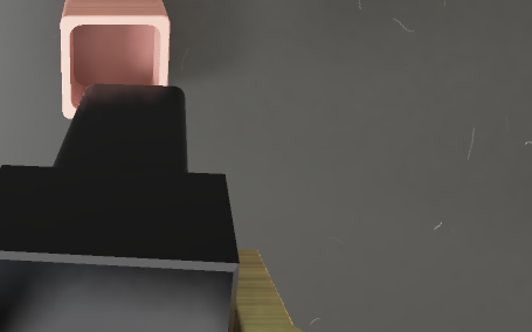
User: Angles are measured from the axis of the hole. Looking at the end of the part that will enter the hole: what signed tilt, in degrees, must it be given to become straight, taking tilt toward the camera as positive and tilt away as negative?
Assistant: 2°

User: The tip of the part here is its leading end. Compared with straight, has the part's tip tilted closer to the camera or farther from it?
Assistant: Farther from the camera.

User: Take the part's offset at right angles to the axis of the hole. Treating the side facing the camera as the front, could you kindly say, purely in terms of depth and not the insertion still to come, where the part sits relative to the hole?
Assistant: Behind it

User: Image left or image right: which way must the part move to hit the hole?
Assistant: Image left

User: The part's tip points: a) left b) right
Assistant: b
